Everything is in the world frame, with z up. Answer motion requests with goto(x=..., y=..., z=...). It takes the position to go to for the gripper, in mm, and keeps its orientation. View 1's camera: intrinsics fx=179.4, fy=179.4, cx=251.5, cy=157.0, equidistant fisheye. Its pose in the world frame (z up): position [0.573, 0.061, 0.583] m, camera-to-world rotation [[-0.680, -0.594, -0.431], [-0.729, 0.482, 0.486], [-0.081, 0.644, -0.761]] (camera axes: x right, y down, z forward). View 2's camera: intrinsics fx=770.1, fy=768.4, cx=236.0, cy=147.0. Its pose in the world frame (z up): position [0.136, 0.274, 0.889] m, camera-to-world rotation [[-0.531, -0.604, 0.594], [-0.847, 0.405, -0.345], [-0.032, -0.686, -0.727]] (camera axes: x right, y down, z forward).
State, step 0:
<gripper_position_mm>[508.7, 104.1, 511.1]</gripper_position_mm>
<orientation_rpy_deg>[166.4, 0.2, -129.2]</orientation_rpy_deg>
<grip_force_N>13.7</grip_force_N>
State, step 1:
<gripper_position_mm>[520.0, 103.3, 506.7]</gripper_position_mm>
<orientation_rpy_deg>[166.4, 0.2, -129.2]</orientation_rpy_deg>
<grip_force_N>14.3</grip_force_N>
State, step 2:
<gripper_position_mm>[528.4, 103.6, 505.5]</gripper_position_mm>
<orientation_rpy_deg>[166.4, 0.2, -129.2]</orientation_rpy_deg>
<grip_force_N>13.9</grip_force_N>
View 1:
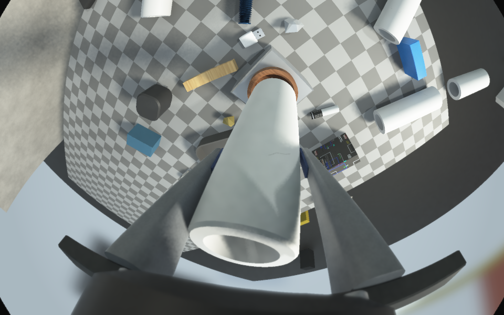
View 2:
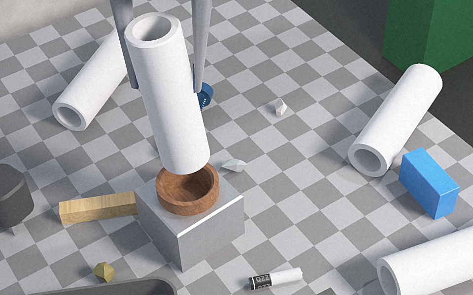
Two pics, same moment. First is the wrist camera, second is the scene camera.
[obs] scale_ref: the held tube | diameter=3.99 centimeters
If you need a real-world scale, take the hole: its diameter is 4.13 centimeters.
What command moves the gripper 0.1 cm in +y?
goto(x=528.4, y=104.6, z=505.5)
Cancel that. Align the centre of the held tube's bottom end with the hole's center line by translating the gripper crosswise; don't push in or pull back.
goto(x=525.3, y=106.4, z=505.5)
